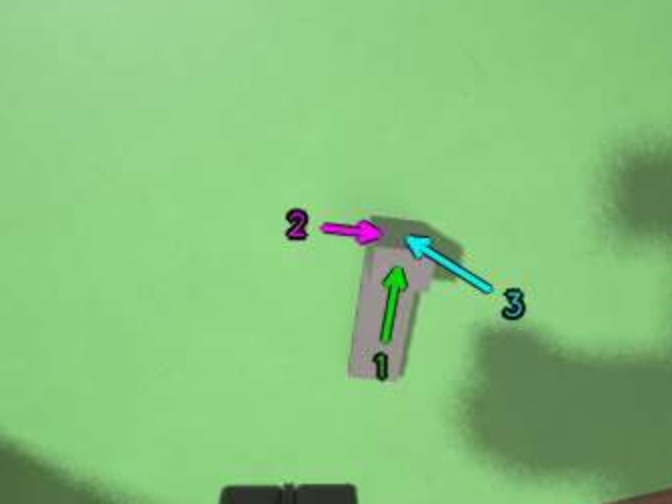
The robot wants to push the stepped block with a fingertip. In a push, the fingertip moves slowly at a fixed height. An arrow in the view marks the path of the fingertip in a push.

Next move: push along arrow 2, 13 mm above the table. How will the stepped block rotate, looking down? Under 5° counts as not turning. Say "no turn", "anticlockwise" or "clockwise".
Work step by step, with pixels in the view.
The push goes from (324, 227) to (377, 233).
In the view, it goes mostly right.
The center of mass is at (389, 285).
The push's line passes above the center of mass.
Pushing right, above the center of mass, turns it clockwise.
Answer: clockwise
